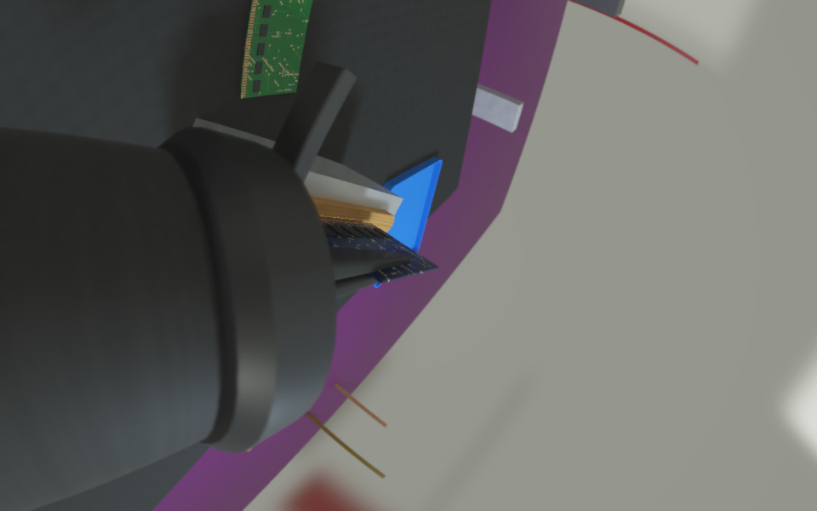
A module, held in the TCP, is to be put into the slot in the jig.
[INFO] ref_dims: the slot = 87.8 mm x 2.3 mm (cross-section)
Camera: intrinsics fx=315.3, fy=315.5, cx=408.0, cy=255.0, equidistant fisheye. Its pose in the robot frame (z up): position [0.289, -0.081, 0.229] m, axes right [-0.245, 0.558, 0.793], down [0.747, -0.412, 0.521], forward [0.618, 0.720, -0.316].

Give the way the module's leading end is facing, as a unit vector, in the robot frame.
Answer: [0.00, 0.00, -1.00]

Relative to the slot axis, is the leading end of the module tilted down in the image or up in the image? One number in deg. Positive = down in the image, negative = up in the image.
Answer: 0

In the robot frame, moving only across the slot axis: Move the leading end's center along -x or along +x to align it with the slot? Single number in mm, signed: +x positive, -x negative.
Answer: -3.8

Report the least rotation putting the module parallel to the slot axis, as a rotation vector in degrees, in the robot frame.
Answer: [0, 0, 0]

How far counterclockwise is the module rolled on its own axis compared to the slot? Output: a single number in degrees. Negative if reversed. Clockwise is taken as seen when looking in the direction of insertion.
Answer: 0

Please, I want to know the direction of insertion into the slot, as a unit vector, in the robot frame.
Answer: [0.00, 0.00, -1.00]

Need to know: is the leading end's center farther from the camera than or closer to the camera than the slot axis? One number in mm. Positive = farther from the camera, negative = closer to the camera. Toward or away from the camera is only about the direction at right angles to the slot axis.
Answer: 8.3

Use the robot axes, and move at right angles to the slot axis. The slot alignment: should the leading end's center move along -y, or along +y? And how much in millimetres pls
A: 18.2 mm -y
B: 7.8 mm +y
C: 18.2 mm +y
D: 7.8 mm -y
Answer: D

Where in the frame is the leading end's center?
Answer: [338, 221]

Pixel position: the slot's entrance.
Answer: [328, 218]

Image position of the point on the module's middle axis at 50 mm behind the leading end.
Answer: [396, 260]

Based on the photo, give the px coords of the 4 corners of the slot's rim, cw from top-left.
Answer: [282, 212], [363, 220], [361, 223], [281, 216]

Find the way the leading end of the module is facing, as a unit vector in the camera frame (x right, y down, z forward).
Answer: [-0.79, -0.52, 0.32]

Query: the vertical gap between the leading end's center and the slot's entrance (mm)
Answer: 2.3 mm

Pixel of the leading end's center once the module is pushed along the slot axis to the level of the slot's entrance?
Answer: [336, 219]
